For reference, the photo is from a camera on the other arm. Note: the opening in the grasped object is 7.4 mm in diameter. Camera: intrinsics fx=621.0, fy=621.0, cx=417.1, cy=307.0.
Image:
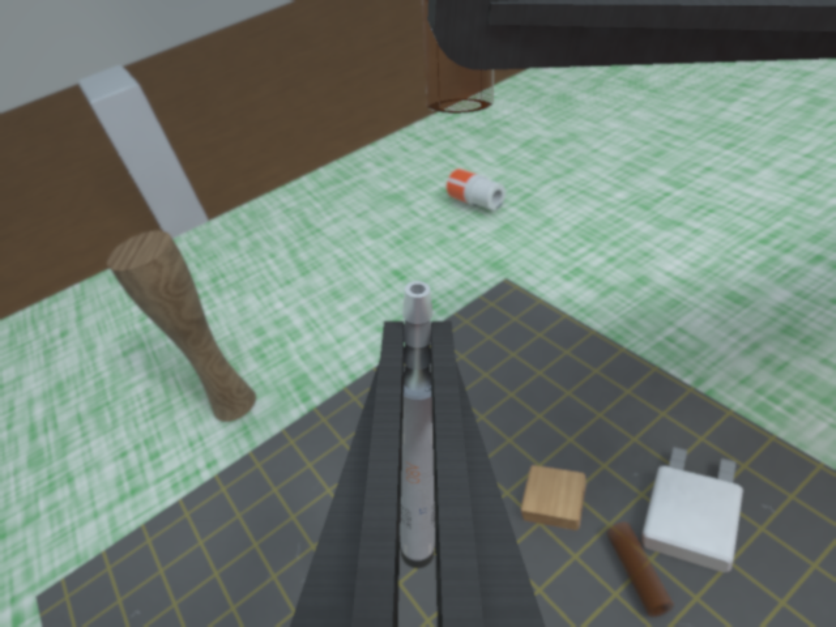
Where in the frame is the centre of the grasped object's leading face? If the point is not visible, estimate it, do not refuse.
[460, 105]
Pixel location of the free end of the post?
[417, 289]
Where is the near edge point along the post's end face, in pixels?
[417, 297]
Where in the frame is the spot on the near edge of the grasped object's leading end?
[460, 113]
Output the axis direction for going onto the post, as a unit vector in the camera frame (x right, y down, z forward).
[0.00, 0.74, 0.67]
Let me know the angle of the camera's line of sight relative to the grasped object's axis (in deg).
77 deg
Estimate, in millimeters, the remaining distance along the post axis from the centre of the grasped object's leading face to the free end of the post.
39.9 mm
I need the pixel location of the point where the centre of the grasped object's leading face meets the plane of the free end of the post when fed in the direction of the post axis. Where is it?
[451, 281]
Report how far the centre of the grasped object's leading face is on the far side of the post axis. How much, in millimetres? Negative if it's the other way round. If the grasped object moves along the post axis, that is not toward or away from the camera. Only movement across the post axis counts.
2.6
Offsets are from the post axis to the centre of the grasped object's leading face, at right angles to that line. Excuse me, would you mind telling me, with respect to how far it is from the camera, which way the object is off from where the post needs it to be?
Too far from the camera
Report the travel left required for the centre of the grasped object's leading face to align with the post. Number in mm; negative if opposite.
7.3
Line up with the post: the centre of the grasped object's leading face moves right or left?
Left
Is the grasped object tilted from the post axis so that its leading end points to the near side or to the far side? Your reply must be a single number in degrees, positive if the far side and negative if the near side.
-11
